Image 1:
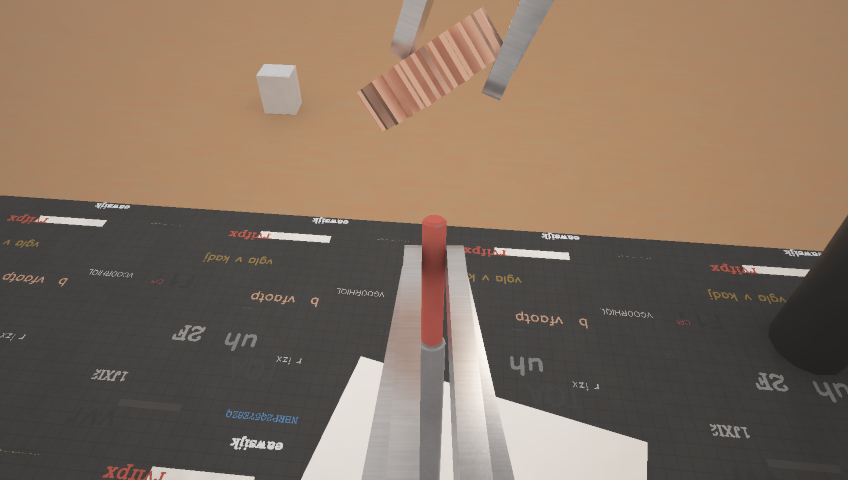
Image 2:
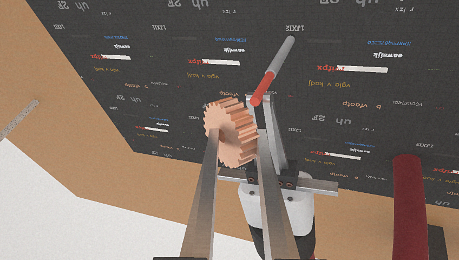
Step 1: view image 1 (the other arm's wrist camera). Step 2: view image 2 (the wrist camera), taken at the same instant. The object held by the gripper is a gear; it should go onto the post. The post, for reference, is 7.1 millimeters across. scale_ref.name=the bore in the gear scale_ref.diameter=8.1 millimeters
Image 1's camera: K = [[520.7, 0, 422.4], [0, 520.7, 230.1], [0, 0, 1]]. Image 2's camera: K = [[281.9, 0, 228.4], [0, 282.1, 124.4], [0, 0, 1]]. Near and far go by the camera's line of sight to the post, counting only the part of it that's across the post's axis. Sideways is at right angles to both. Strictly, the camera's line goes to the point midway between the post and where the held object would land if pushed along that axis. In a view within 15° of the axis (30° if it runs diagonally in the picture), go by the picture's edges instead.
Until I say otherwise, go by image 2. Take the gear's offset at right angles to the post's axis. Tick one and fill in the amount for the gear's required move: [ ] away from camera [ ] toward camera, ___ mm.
Away from camera, 3.0 mm
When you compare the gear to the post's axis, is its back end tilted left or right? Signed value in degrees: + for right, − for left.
-33
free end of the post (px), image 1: x=434, y=218
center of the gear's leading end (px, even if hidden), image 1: x=442, y=90
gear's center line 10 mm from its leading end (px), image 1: x=421, y=55
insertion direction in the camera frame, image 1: [-0.01, 0.88, 0.47]
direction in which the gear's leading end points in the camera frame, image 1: [0.54, 0.80, 0.27]
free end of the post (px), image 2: x=254, y=102
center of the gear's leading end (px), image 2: x=237, y=129
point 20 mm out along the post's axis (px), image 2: x=245, y=118
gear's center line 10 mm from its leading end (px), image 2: x=223, y=135
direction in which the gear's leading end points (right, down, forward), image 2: [0.82, -0.30, 0.49]
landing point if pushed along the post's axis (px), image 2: x=255, y=99
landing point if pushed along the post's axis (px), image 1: x=438, y=214
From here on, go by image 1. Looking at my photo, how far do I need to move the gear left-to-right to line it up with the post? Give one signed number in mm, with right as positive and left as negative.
-1.2 mm
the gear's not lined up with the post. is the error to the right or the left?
to the right
